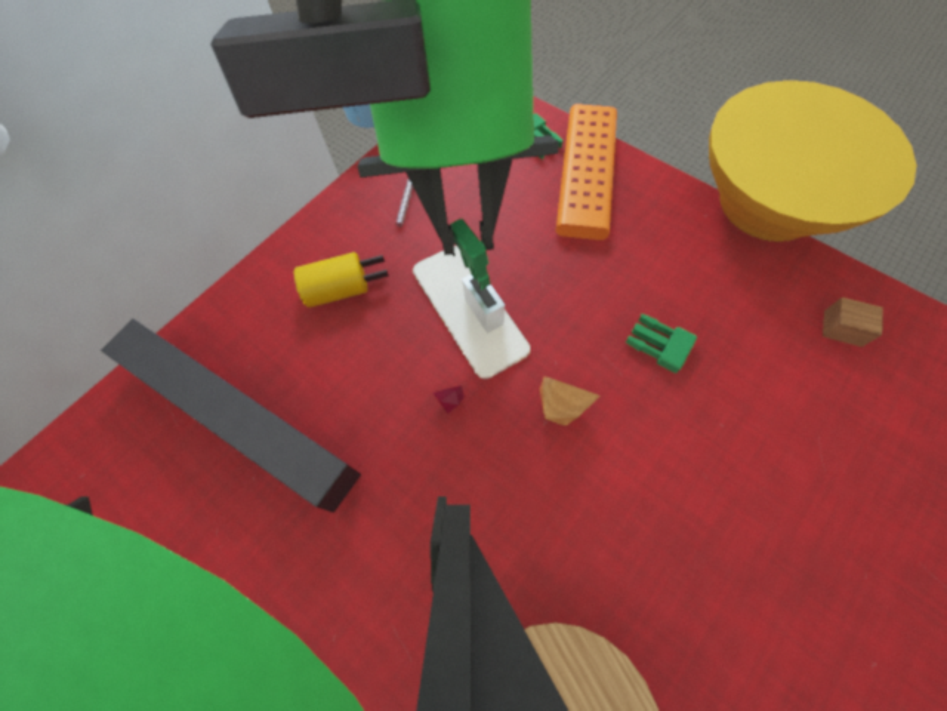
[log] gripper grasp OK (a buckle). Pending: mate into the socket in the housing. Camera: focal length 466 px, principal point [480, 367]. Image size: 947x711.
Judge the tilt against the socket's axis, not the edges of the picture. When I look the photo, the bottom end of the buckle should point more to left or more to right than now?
left
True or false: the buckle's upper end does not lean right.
true
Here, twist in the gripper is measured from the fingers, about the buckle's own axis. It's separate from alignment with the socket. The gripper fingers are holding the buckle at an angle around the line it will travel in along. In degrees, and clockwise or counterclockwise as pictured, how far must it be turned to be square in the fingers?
23 degrees, clockwise
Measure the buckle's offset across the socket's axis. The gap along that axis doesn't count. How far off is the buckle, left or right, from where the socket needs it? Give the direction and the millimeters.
2.8 mm left
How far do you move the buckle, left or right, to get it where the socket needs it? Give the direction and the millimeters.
2.8 mm right
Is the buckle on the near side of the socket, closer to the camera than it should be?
No
